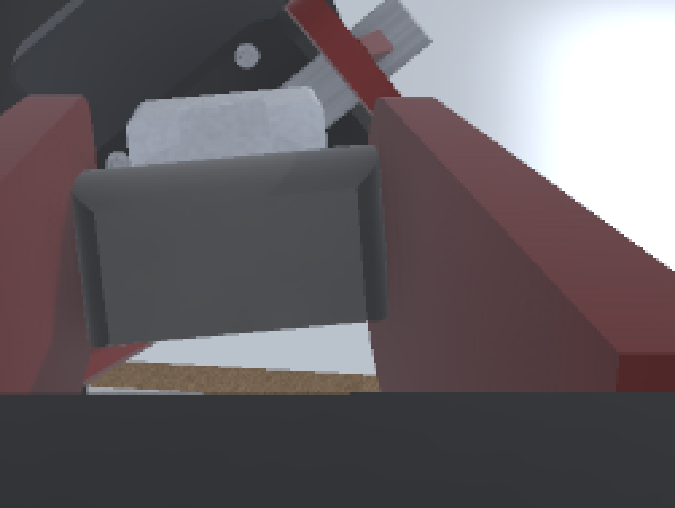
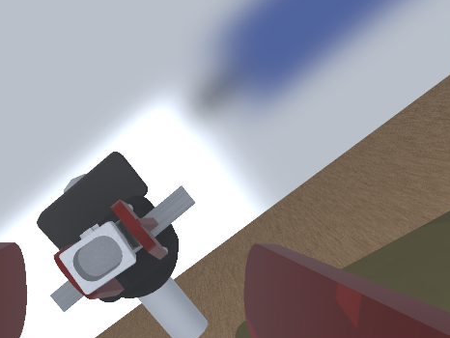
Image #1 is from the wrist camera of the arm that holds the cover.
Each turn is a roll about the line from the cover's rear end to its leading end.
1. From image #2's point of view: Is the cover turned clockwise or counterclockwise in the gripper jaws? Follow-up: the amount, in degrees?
clockwise, 5.5°
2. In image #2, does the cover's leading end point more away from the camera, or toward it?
toward
